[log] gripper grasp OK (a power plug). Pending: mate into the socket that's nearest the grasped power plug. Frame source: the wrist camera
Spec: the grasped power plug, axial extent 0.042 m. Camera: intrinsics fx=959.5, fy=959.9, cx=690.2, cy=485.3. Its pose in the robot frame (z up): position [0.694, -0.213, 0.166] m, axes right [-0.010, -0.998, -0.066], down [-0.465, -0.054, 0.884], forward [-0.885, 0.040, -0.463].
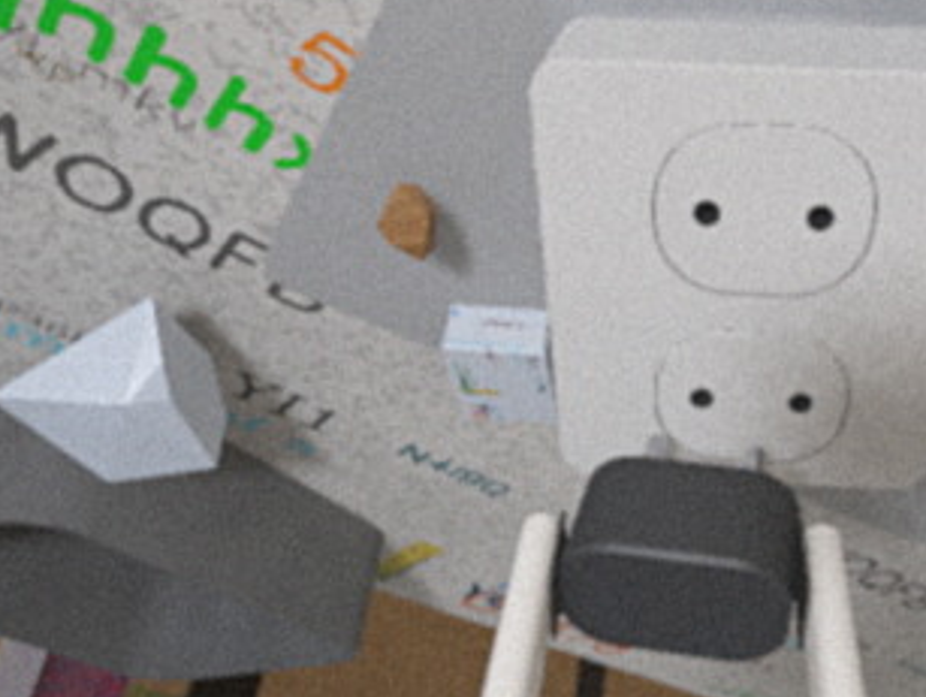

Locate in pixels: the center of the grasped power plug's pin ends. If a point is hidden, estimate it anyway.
(706, 447)

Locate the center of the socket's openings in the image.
(751, 400)

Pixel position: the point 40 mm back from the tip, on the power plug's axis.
(673, 599)

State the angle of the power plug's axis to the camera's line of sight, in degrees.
39°

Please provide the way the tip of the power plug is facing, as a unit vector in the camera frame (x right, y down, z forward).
[0.15, -0.65, 0.75]

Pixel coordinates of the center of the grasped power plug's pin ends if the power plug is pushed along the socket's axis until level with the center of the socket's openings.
(708, 432)

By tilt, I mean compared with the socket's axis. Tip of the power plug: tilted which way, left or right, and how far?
5° to the right

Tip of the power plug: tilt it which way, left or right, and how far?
5° to the left

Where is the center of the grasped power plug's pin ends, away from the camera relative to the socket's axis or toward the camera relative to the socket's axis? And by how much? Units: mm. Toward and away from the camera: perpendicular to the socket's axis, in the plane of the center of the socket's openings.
Away, 8 mm

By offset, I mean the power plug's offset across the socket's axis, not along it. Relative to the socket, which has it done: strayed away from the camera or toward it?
away

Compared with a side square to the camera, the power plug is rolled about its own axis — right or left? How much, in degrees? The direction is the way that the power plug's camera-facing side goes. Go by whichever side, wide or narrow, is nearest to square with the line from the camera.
Left, 7°

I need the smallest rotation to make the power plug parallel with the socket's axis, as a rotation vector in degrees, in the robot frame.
[4, 2, -2]

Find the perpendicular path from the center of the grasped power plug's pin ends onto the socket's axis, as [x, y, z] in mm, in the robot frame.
[7.3, -8.0, -3.1]

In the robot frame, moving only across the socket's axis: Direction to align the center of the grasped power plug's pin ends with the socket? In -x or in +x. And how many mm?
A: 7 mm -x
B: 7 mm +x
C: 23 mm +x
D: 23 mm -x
B

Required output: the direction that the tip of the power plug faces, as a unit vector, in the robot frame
[-0.36, -0.08, -0.93]

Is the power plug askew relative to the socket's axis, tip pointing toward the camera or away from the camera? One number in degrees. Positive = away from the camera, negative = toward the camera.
-2

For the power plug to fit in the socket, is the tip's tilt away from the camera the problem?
No
